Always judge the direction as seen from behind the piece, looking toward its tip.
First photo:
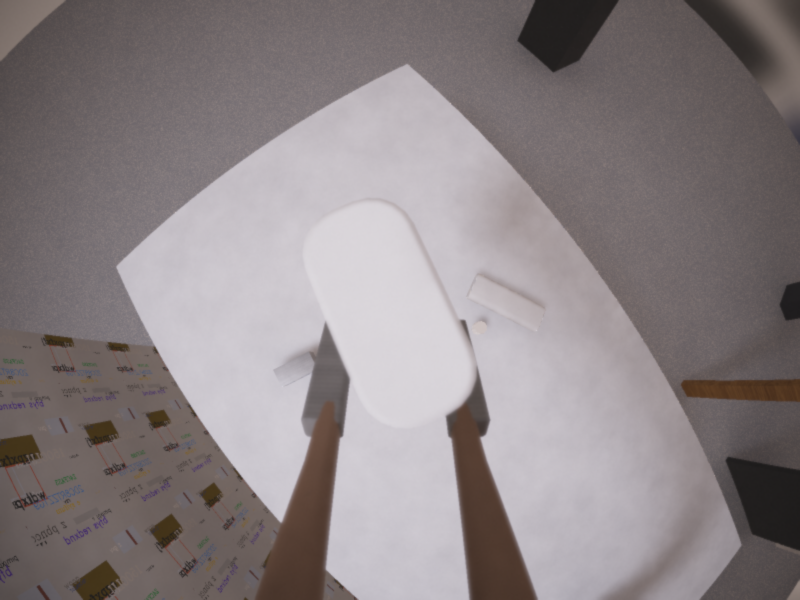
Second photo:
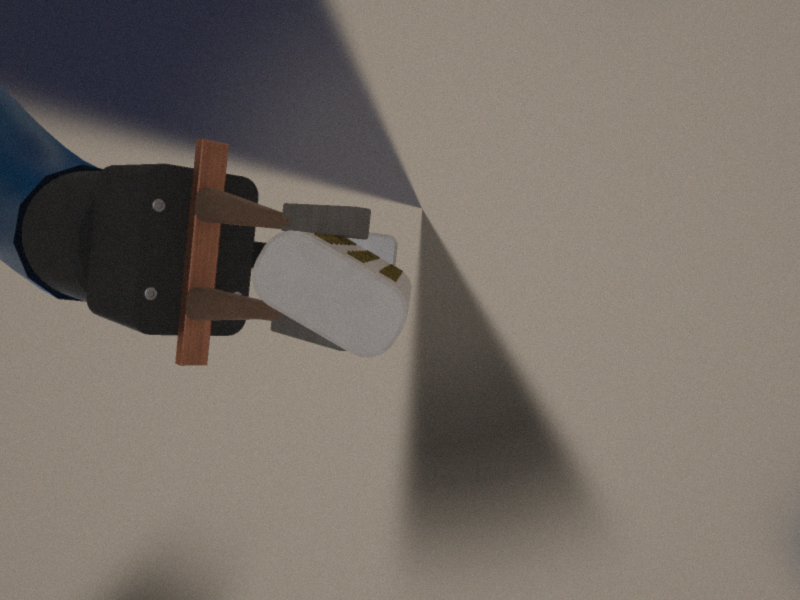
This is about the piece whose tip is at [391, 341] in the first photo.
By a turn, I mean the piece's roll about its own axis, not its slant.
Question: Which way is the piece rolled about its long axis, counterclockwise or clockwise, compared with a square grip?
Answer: counterclockwise

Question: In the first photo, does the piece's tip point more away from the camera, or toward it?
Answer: away

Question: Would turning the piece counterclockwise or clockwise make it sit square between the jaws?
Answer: clockwise
